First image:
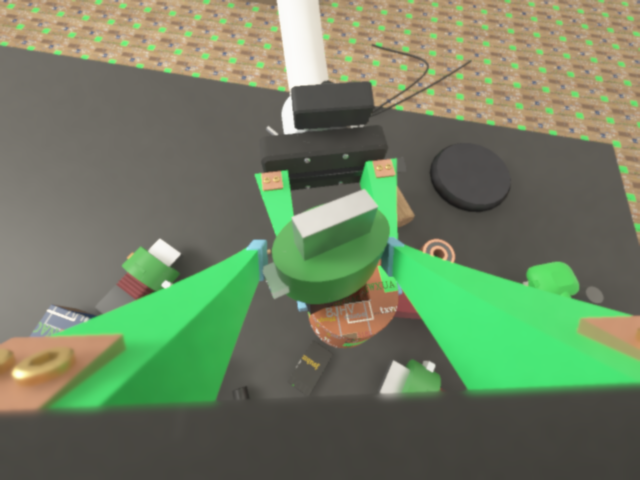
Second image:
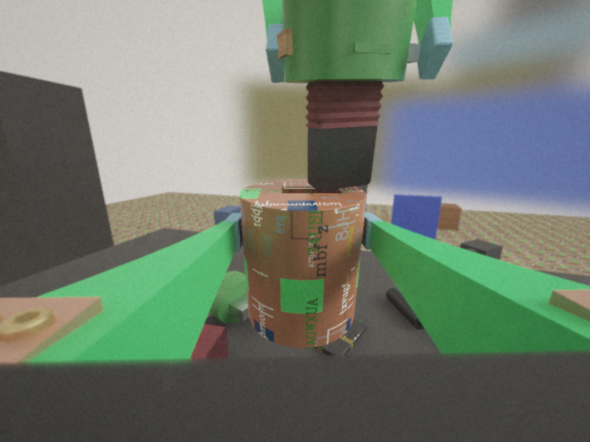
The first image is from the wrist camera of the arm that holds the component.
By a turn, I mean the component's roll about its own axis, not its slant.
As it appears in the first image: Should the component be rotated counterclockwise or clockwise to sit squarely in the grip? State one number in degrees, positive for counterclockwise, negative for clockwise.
-25

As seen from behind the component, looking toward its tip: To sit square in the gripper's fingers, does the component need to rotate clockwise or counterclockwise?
Clockwise
